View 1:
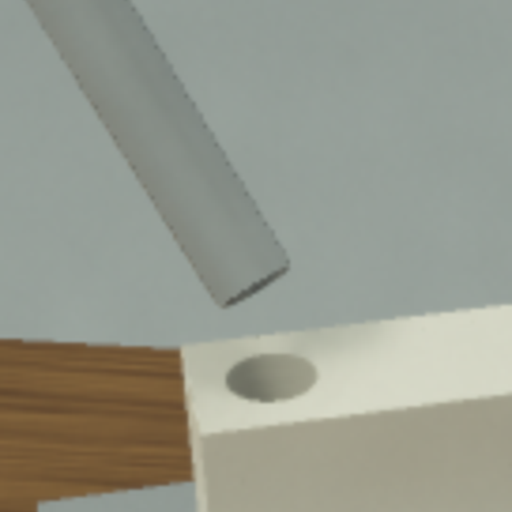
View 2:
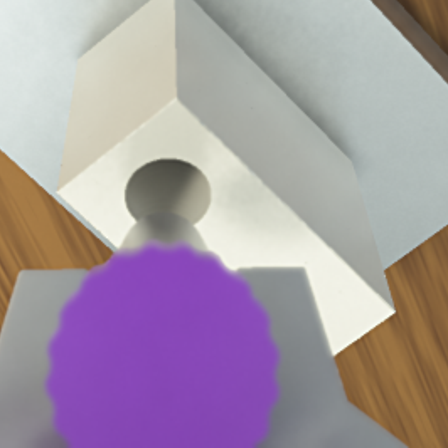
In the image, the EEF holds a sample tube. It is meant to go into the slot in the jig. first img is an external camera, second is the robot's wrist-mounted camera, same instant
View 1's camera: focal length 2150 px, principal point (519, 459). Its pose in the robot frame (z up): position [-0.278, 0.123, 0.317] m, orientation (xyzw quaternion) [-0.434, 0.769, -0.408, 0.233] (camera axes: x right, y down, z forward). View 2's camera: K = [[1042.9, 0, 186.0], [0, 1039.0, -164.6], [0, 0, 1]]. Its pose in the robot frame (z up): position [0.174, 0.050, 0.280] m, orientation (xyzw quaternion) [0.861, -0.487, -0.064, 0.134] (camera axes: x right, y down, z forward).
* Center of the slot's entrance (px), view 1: (271, 377)
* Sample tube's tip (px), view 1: (256, 287)
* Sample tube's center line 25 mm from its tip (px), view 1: (186, 174)
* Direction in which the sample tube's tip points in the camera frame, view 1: [0.50, 0.83, 0.24]
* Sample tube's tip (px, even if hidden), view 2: (163, 257)
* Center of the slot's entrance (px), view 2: (168, 195)
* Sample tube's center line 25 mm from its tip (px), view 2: (163, 270)
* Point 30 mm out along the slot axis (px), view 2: (168, 297)
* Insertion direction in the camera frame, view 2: [-0.02, -0.29, 0.96]
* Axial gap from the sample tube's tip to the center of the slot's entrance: 21 mm
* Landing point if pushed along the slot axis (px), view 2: (163, 191)
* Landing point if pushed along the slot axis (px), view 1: (263, 378)
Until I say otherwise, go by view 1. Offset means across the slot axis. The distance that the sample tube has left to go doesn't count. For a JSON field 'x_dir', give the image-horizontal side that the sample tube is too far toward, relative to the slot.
left
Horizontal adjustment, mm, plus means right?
2 mm
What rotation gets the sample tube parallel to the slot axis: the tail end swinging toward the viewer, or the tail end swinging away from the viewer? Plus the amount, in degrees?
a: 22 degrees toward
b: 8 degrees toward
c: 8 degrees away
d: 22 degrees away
a
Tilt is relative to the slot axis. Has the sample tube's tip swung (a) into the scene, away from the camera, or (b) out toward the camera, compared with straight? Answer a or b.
b
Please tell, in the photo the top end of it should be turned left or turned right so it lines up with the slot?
right
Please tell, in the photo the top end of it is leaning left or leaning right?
left
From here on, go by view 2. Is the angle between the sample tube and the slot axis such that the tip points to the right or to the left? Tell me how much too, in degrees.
0 degrees
